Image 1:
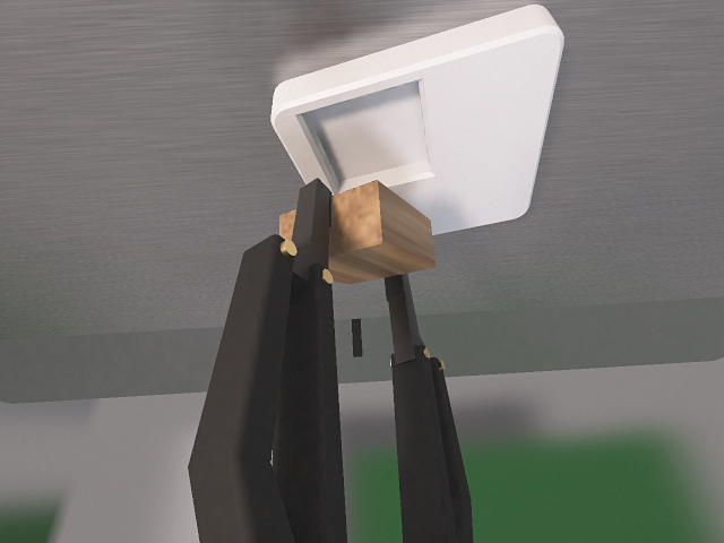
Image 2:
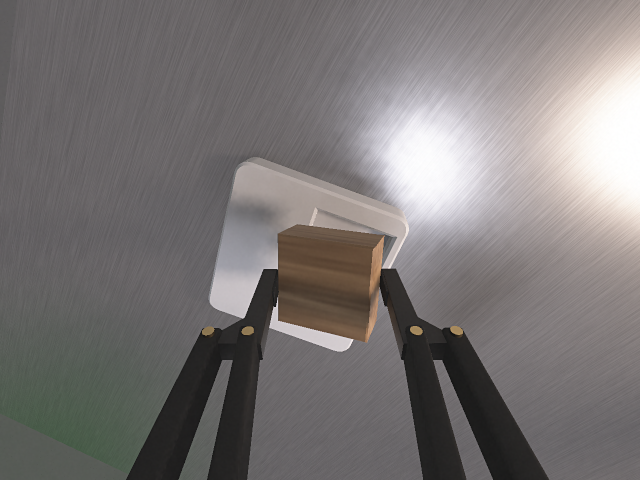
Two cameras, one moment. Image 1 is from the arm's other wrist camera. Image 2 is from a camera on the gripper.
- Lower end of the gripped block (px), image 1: (358, 216)
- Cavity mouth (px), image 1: (372, 148)
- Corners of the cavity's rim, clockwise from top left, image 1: (301, 117), (419, 84), (431, 174), (338, 195)
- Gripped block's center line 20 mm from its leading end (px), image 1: (361, 260)
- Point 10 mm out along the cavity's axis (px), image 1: (374, 163)
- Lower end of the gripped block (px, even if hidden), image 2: (336, 271)
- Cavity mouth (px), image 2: (341, 257)
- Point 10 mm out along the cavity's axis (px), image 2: (340, 265)
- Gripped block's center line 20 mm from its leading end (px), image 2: (323, 285)
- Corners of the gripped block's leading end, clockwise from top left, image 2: (299, 225), (382, 236), (375, 318), (298, 301)
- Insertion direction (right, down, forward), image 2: [0.13, -0.42, 0.90]
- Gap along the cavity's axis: 35.1 mm
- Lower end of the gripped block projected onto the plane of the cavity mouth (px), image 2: (341, 243)
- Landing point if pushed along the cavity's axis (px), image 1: (354, 159)
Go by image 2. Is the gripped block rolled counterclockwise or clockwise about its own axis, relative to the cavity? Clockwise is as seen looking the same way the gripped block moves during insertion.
Counterclockwise
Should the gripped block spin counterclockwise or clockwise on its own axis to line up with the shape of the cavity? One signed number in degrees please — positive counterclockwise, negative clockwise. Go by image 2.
-19
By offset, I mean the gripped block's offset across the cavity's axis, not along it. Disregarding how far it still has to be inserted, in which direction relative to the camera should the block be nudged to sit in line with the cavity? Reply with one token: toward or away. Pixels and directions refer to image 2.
away
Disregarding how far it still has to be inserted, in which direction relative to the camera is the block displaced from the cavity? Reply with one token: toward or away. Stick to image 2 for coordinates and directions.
toward
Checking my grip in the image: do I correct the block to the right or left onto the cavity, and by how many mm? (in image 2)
Right, 1.5 mm
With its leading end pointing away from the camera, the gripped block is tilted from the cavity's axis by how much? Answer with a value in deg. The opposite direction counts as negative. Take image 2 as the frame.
8
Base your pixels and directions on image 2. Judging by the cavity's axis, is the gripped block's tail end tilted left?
Yes
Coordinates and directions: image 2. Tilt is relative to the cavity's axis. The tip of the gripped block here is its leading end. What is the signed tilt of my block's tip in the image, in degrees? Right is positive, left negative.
15°
